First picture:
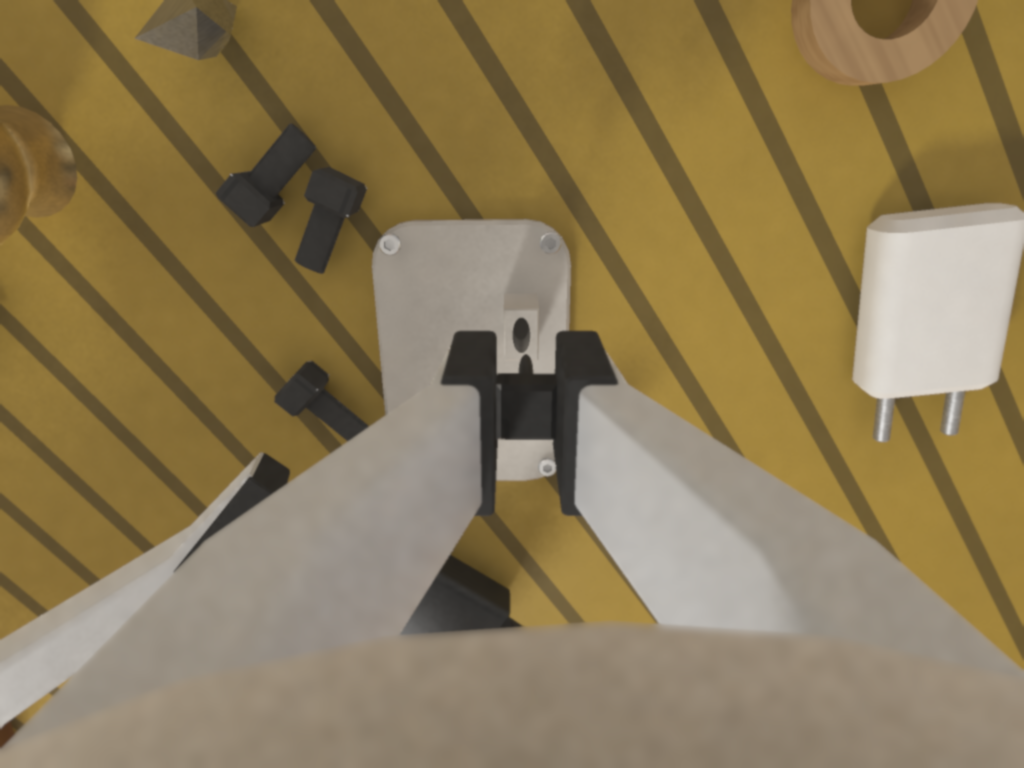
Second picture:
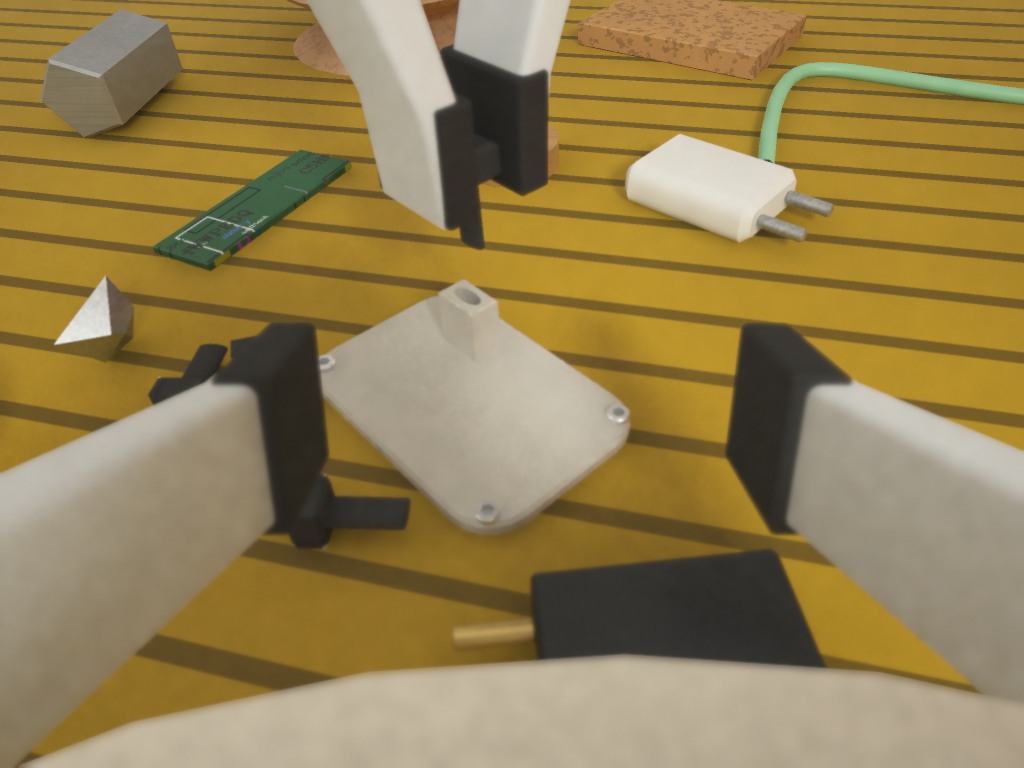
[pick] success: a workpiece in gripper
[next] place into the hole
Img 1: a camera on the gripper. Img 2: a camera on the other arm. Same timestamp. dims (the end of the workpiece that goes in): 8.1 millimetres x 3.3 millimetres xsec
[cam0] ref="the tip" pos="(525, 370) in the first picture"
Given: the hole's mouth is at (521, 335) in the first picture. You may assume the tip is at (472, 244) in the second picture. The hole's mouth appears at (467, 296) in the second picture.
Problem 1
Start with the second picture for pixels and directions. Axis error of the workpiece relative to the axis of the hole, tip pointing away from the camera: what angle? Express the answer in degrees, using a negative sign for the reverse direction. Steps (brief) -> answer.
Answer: Tip at (472, 244)
10 mm back along its center line: (468, 206)
If it were straight, that would be at (469, 206)
The difference has a component of 0.3 px further from the camera
At about 2.26 px/mm, that's 0.3 / 2.26 = 0.1 mm
Its back end leans asin(0.1 / 10) = 1° that way, so its tip points nearer to the camera
Answer: -1
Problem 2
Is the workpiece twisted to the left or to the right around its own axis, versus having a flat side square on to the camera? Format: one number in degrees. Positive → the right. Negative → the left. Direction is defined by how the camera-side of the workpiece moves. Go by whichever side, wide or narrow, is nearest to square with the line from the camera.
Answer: 36
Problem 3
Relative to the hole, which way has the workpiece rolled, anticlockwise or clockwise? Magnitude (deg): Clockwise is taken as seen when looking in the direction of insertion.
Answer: 0°
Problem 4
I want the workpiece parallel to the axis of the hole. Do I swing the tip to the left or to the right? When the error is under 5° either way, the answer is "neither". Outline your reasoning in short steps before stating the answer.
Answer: Tip at (472, 244)
10 mm back along its center line: (468, 206)
If it were straight, that would be at (469, 206)
The difference has a component of 1.3 px to the left
At about 4.4 px/mm, that's 1.3 / 4.4 = 0.3 mm
Its back end leans asin(0.3 / 10) = 2° that way, so its tip points to the right
Answer: neither
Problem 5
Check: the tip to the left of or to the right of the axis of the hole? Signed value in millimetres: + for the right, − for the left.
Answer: 2.4
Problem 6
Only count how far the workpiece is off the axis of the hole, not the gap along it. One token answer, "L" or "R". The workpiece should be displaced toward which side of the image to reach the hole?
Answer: L
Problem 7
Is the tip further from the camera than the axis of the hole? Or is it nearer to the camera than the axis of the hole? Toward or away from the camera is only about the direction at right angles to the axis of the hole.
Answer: nearer
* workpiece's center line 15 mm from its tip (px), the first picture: (526, 394)
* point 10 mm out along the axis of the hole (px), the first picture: (522, 348)
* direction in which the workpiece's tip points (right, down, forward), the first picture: [0.02, -0.35, 0.94]
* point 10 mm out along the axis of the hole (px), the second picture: (464, 263)
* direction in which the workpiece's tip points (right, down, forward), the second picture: [0.06, 0.73, 0.69]
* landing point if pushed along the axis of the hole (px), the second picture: (477, 299)
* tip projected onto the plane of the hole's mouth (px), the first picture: (524, 347)
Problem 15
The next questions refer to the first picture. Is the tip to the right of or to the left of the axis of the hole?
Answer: right
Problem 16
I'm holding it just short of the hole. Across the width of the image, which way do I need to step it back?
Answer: To the left.
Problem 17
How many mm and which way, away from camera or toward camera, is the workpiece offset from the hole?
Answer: 3.1 mm away from the camera.
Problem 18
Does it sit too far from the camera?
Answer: Yes.
